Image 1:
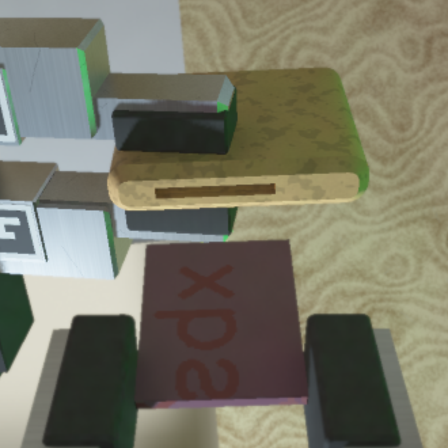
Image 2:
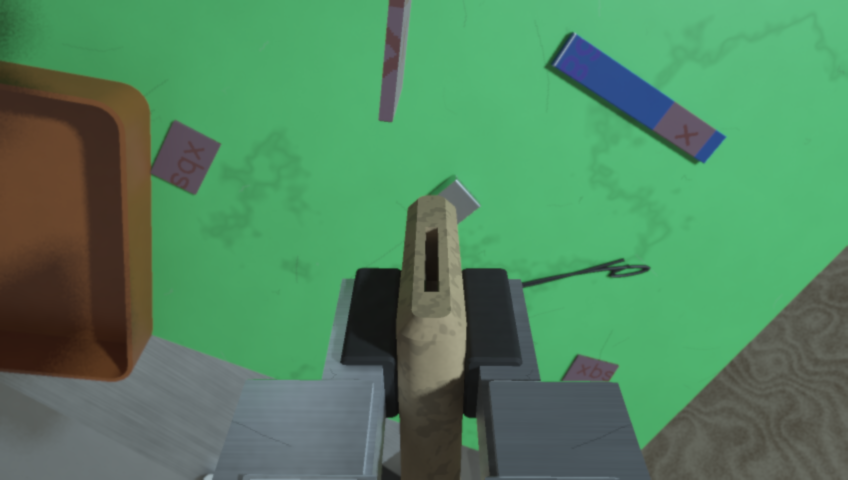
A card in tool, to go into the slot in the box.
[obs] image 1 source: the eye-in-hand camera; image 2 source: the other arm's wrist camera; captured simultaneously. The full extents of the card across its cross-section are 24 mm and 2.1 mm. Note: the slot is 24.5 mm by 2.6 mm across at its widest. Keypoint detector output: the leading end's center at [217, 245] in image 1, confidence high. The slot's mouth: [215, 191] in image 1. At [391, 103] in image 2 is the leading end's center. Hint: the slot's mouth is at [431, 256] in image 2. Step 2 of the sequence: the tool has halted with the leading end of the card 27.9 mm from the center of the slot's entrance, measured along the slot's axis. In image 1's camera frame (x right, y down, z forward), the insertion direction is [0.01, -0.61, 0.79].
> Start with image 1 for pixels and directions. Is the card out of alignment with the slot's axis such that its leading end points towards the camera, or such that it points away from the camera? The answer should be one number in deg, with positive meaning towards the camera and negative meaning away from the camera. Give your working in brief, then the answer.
Leading end at [217, 245]
30 mm back along its center line: [221, 391]
If it were straight, that would be at [218, 373]
The difference has a component of 19.1 px away from the camera
At about 5.05 px/mm, that's 19.1 / 5.05 = 3.8 mm
Its back end leans asin(3.8 / 30) = 7° that way, so its leading end points towards the camera
=> 7
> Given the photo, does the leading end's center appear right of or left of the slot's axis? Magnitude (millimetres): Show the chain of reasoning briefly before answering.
Leading end at [217, 245], slot at [215, 191]
Gap along the axis ≈ 27.9 mm
Pushed straight in, it lands at [217, 162]
Its miss has a component of 2.2 px right
Scale that way ≈ 5.01 px/mm
Offset = 2.2 / 5.01 = 0.4 mm
=> 0.4 mm right
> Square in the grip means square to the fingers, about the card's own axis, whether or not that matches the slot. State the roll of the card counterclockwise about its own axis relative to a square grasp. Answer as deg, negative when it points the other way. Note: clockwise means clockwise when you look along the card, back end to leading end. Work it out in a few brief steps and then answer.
Across its leading end, its midline runs from [146, 247] to [289, 242]
Square in the fingers, that would run from [146, 246] to [289, 244]
So it's rolled about 2° counterclockwise
=> 2
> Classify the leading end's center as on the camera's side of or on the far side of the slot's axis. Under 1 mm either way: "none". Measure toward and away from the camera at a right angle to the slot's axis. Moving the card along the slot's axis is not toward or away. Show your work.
Image 1: leading end at [217, 245], slot at [215, 191]
Image 2: leading end at [391, 103], slot at [431, 256]
Let g be the gap along the axis, d the offset away from image 1's camera, and s the offset to the right in image 1
s ≈ 0.4 mm
In image 1 it looks 9.1 mm out along the axis: 0.53 g + 0.85 d = 9.1
In image 2 it looks 24.8 mm out along the axis: 0.88 g - 0.02 d + 0.48 s = 24.8
Solving: g = 27.8 mm, d = -6.6 mm
=> camera's side
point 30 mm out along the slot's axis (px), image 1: [215, 284]
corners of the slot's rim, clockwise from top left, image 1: [154, 188], [275, 183], [275, 194], [155, 199]
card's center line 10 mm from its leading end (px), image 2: [397, 38]
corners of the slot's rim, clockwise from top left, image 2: [425, 227], [438, 227], [439, 292], [423, 291]
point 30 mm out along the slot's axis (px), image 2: [432, 90]
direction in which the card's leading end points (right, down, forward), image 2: [-0.12, 0.89, 0.45]
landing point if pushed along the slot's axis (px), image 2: [396, 254]
